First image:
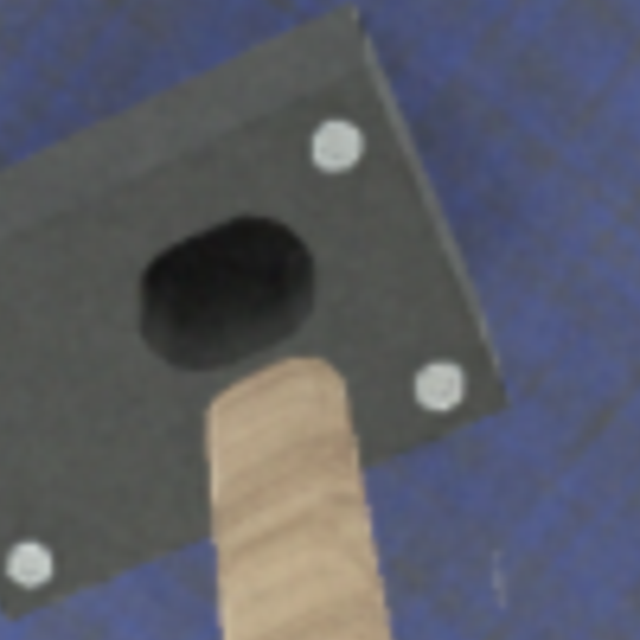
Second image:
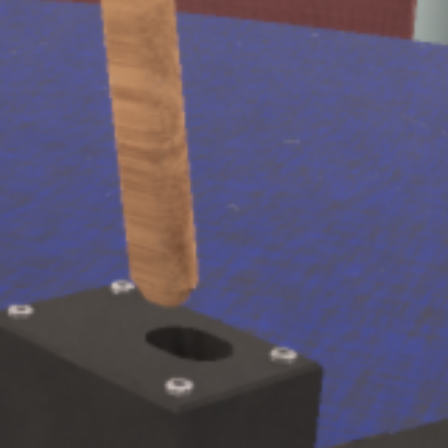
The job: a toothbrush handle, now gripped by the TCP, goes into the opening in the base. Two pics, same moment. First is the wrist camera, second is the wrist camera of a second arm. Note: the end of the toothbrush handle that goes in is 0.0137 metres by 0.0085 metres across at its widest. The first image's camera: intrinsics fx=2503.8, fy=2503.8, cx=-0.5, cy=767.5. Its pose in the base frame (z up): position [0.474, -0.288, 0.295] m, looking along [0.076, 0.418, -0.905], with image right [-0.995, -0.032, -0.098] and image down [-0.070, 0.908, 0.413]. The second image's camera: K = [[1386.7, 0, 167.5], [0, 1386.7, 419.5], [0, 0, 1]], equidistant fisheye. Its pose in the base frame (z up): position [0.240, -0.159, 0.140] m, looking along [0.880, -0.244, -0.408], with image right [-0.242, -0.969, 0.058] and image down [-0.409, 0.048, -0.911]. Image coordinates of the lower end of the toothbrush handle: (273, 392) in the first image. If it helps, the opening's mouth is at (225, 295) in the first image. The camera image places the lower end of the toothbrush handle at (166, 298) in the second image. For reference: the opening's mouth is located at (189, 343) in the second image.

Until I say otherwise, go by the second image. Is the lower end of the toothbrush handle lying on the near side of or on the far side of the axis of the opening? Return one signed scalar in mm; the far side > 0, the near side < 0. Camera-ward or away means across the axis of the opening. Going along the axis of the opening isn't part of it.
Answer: -7
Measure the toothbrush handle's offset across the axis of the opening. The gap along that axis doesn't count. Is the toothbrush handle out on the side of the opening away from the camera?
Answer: No
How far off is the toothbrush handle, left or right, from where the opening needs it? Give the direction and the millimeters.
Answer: 5 mm left
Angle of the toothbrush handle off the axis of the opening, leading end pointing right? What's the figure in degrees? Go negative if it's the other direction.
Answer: +8
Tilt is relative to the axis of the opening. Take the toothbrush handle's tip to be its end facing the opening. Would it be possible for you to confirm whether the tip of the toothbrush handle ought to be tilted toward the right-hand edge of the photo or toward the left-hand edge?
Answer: It ought to be tilted toward the left-hand edge.
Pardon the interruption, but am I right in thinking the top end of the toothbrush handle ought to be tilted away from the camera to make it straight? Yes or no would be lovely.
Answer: Yes
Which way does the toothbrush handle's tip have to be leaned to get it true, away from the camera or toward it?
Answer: Toward
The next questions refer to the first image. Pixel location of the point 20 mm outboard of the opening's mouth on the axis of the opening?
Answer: (221, 347)
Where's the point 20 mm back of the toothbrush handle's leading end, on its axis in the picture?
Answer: (286, 489)
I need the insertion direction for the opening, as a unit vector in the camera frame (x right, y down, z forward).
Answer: [0.10, -0.41, 0.91]
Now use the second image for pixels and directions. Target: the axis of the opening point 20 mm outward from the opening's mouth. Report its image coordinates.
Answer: (196, 241)
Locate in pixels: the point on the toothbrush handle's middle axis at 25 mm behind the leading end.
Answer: (153, 168)
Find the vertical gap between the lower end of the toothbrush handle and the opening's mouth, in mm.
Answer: 11
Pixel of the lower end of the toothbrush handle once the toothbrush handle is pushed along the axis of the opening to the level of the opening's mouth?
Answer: (162, 354)
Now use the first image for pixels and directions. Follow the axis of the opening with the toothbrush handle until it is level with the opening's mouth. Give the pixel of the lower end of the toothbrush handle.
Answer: (273, 362)
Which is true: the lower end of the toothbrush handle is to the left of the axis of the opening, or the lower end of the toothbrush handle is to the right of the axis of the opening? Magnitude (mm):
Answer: 5 mm right
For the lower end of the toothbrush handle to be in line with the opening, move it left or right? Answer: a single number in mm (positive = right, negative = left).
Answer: -5
